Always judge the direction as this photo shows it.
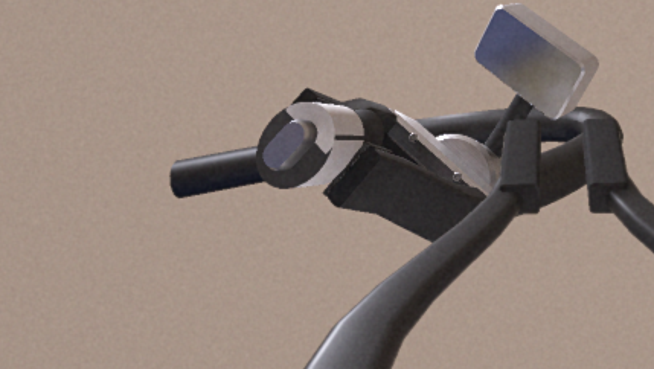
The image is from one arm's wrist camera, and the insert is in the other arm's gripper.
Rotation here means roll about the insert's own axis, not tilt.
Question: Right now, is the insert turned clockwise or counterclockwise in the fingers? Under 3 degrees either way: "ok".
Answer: Clockwise
